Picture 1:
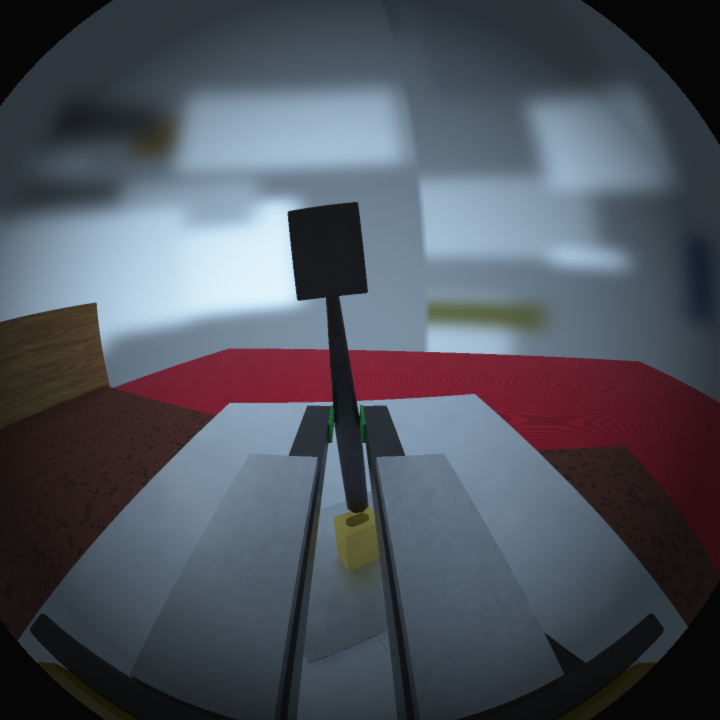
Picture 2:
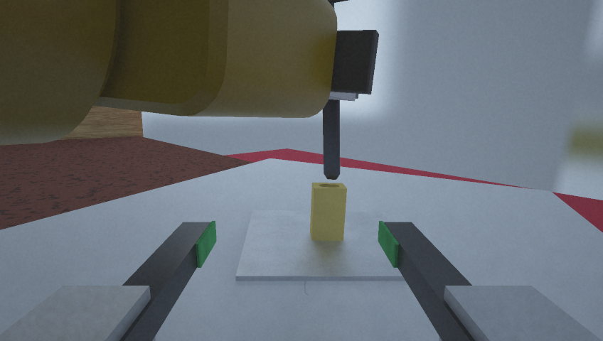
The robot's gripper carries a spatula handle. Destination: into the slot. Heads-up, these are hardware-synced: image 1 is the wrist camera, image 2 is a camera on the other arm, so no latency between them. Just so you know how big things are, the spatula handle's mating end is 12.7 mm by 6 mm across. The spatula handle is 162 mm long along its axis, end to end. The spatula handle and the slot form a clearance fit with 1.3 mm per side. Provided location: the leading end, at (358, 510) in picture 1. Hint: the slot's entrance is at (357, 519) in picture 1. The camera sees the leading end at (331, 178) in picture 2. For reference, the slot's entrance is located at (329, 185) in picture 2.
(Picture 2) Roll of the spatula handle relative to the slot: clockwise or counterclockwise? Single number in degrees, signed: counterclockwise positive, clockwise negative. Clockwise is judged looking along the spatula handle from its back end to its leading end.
-28
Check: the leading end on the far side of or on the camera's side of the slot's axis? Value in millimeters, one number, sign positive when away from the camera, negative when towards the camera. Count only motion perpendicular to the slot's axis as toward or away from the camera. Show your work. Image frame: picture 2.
Picture 2: leading end at (331, 178), slot at (329, 185)
Picture 1: leading end at (358, 510), slot at (357, 519)
Let g be the gap along the axis, d the offset away from picture 2's camera, and s the offset to the right in picture 2
s ≈ 1.9 mm
In picture 2 it looks 5.1 mm out along the axis: 0.97 g + 0.25 d = 5.1
In picture 1 it looks 5.7 mm out along the axis: 0.67 g + 0.7 d + 0.22 s = 5.7
Solving: g = 4.4 mm, d = 3.3 mm
=> 3.3
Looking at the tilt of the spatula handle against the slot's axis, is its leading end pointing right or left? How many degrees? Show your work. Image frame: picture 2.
Leading end at (331, 178)
50 mm back along its center line: (331, 111)
If it were straight, that would be at (335, 111)
The difference has a component of 4.6 px left
At about 1.39 px/mm, that's 4.6 / 1.39 = 3.3 mm
Its back end leans asin(3.3 / 50) = 4° that way, so its leading end points right
=> 4 degrees right
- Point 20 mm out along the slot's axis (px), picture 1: (356, 496)
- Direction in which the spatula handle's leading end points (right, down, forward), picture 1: [0.11, 0.96, 0.27]
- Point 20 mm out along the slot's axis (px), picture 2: (330, 159)
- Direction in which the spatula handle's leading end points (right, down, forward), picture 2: [0.03, 0.98, 0.22]
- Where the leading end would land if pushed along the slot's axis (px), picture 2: (331, 184)
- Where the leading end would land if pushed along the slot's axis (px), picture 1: (358, 515)
